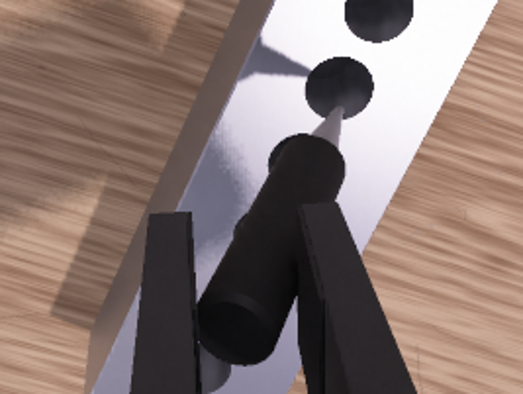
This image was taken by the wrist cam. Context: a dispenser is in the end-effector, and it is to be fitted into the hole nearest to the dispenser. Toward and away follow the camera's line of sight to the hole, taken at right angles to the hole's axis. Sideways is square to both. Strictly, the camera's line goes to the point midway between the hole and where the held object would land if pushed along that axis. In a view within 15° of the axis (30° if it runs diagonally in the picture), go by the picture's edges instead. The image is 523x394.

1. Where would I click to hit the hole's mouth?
[339, 88]

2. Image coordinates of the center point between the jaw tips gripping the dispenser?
[246, 278]

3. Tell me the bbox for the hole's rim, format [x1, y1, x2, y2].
[304, 56, 374, 120]

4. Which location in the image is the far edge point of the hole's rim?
[351, 117]

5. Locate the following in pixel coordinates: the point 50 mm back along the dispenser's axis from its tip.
[273, 247]

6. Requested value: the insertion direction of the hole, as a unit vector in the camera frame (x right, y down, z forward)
[-0.06, -0.34, 0.94]

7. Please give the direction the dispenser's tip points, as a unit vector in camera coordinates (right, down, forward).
[0.30, -0.34, 0.89]

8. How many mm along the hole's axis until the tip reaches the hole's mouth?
11 mm

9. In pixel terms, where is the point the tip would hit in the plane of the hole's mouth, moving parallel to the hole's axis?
[330, 87]

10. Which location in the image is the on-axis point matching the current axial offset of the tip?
[348, 111]

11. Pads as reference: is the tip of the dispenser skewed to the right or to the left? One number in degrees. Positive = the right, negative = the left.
21

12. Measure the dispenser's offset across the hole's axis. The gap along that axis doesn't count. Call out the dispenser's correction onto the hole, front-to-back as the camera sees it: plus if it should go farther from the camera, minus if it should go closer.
+1 mm

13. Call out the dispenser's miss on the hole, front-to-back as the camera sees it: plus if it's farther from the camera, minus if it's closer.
-1 mm

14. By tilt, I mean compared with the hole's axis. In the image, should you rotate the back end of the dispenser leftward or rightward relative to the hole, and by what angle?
Rightward, 20°

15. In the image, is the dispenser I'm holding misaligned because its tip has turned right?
Yes

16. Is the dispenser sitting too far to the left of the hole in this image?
Yes

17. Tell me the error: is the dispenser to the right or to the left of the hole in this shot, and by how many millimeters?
To the left, 1 millimeter
